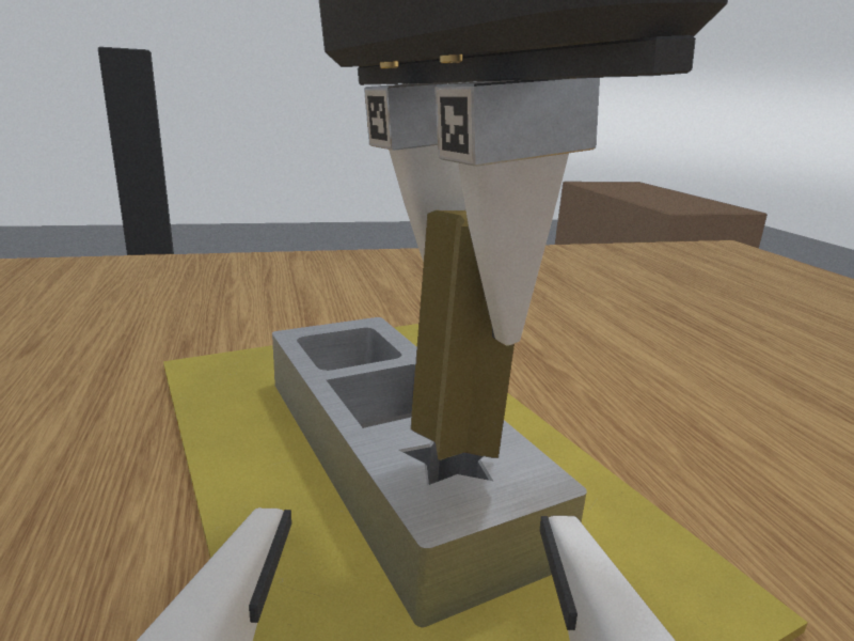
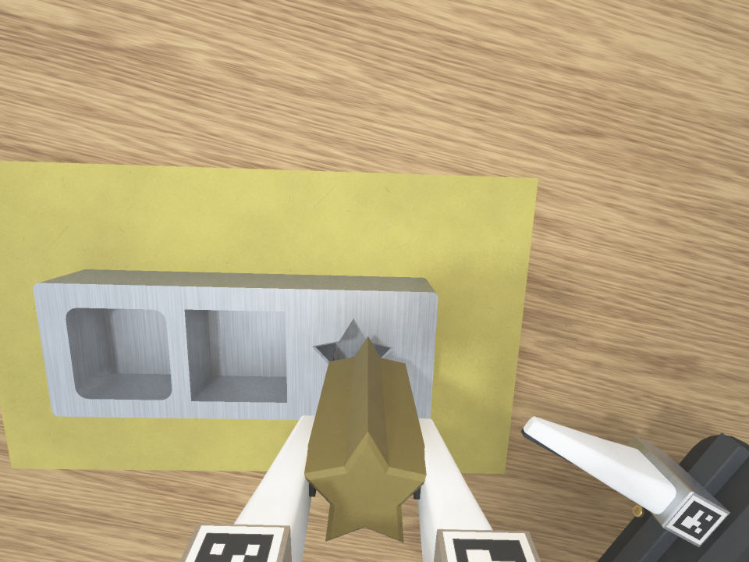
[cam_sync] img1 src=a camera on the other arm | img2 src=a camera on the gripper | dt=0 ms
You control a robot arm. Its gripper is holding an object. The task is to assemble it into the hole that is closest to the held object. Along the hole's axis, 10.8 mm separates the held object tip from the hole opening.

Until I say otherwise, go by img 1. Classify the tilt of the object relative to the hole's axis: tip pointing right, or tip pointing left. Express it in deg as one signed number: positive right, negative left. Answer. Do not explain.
-2

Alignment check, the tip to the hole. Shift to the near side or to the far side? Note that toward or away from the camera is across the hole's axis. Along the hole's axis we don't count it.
far side

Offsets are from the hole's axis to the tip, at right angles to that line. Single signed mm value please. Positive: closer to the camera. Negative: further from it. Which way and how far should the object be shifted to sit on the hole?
-5.9

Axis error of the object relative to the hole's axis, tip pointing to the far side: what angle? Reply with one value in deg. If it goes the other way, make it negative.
-2

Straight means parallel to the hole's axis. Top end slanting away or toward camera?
away

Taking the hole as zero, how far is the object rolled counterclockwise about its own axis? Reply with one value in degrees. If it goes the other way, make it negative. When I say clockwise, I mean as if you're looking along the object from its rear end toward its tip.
0

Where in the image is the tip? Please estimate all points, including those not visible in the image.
(458, 439)

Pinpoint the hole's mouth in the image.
(450, 456)

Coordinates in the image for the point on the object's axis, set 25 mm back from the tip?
(466, 371)

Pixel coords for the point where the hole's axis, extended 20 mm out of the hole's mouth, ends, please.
(454, 406)

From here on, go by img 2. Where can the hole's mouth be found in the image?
(352, 359)

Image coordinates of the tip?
(366, 373)

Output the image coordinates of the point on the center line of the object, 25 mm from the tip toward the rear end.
(366, 400)

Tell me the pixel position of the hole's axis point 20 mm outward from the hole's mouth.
(351, 380)

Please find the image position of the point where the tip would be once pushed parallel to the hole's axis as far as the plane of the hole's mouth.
(366, 362)

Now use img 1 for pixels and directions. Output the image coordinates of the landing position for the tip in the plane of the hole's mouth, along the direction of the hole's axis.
(456, 466)
